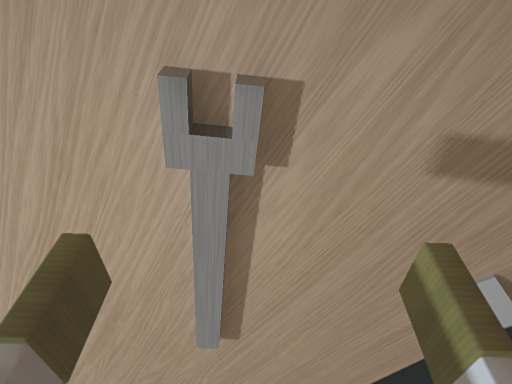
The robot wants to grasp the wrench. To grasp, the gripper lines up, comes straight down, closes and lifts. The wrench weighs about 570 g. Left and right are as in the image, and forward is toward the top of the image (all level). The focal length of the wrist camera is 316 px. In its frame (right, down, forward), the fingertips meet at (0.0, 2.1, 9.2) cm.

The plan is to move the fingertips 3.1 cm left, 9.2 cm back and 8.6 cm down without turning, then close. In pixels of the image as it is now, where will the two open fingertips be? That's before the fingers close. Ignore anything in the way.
(148, 244) and (277, 248)

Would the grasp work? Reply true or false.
true

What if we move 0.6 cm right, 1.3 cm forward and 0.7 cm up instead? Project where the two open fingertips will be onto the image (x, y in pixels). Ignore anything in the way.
(100, 247) and (459, 256)

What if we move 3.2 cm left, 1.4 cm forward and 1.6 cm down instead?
(5, 185) and (299, 193)

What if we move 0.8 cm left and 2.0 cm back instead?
(98, 297) and (366, 305)

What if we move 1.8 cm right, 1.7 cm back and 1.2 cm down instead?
(180, 262) and (432, 269)

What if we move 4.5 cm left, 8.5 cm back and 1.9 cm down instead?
(81, 334) and (255, 339)
